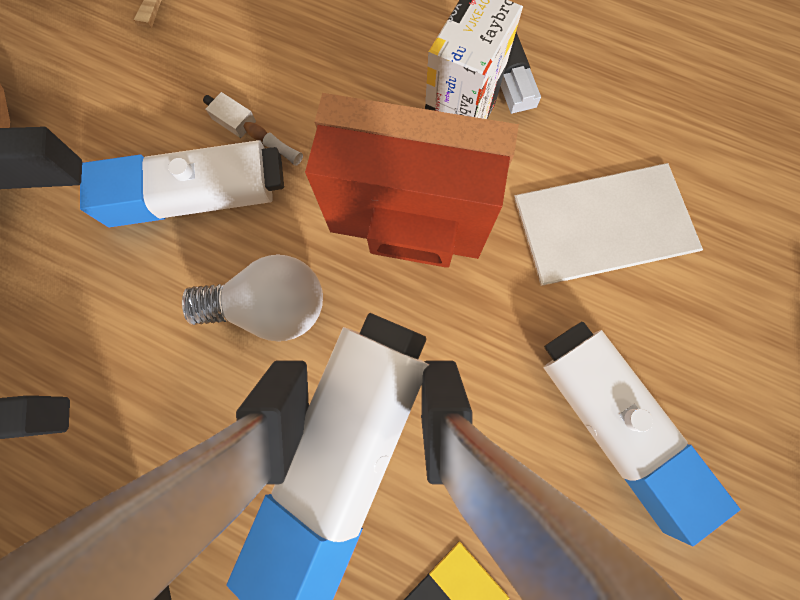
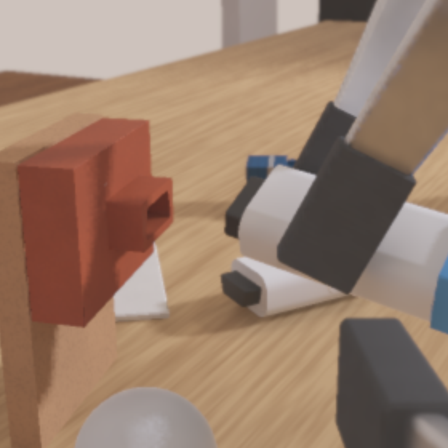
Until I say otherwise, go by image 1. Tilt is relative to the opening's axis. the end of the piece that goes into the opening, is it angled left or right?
right

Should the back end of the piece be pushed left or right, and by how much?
Right, 12°

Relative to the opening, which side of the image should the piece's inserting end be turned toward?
Left

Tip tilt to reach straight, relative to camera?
10° away from the camera.

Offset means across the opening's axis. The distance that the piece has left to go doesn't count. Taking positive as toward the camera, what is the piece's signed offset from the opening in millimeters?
+4.4 mm

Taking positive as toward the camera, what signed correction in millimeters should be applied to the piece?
-4.4 mm

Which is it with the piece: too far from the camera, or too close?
Too close to the camera, 4.4 mm.
